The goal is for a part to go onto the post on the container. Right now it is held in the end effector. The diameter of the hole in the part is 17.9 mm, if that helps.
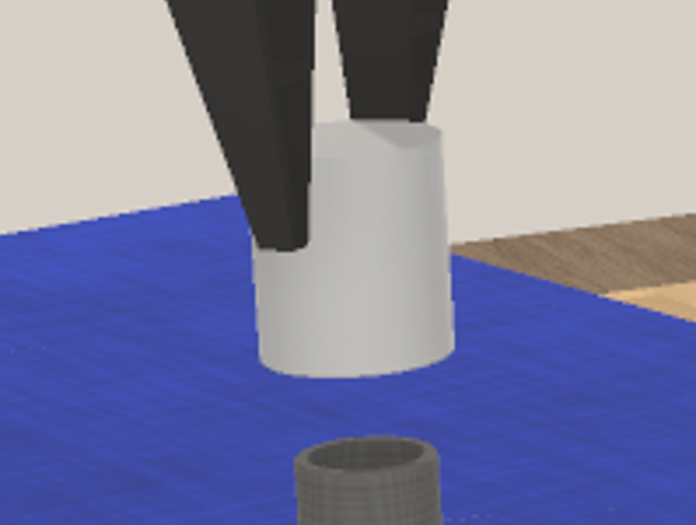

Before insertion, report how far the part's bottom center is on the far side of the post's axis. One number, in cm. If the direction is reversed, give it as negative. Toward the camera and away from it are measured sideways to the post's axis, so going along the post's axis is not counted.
0.01

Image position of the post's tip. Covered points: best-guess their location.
(365, 454)

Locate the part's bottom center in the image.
(357, 354)

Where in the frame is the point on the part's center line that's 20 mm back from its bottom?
(345, 178)

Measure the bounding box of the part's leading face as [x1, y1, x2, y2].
[260, 331, 454, 378]

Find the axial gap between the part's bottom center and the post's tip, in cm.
1.15 cm

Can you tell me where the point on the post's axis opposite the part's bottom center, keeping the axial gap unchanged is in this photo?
(359, 354)

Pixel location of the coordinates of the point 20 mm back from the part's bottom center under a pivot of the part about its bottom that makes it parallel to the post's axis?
(346, 178)

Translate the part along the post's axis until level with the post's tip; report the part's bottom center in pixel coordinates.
(364, 454)

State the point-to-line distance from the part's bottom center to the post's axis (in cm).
0.02 cm
